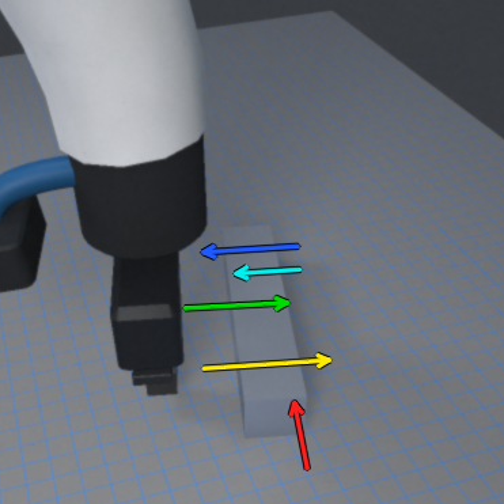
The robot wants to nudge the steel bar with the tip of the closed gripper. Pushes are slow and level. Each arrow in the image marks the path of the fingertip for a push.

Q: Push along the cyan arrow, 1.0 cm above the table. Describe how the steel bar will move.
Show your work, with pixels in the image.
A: The push goes from (299, 269) to (236, 273).
In the image, it goes mostly left.
The center of mass is at (258, 319). Projected to the push's height, it's at (258, 326).
The push's line passes above the center of mass.
Pushing left, above the center of mass, turns it counterclockwise.
Answer: It slides, and turns counterclockwise by about 20° (seen from above).
